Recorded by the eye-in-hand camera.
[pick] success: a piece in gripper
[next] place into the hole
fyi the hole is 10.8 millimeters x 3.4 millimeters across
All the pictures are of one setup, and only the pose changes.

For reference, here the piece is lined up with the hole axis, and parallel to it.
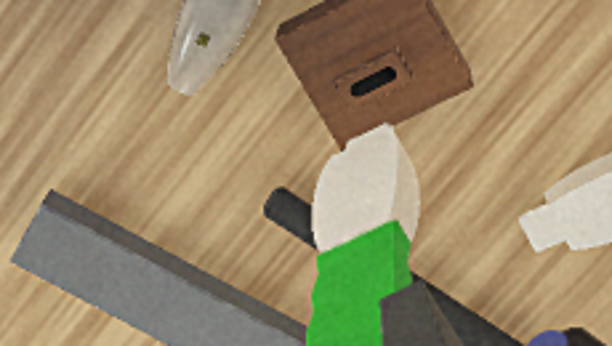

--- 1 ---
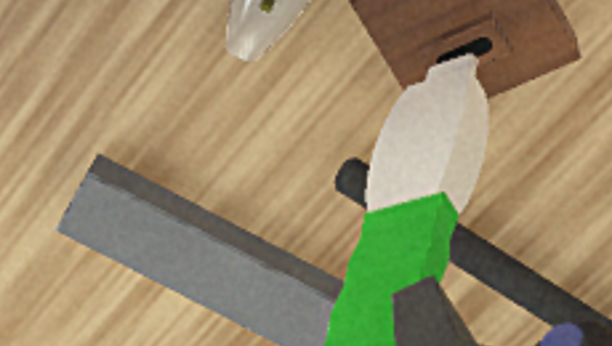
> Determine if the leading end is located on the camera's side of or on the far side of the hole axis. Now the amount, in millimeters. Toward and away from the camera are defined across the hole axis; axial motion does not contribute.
far side, 1.0 mm

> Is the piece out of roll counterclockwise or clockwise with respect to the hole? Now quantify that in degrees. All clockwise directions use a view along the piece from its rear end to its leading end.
0 degrees
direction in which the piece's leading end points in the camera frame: [0.26, -0.44, 0.86]
